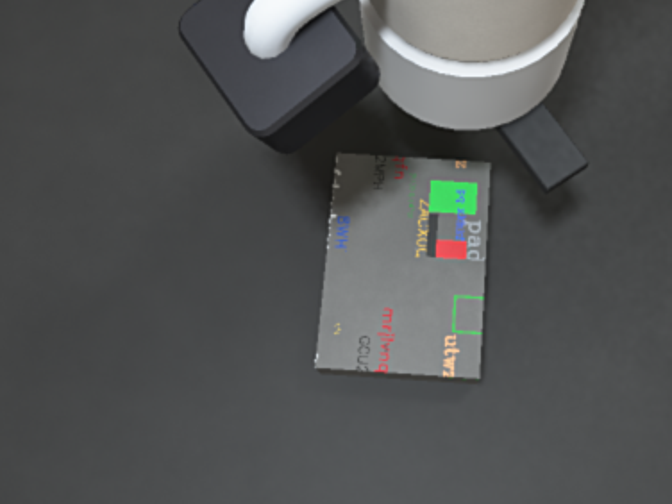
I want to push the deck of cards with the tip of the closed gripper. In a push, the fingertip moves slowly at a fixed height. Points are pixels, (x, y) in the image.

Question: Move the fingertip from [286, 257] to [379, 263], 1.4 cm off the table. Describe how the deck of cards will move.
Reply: It slides along with almost no turn.
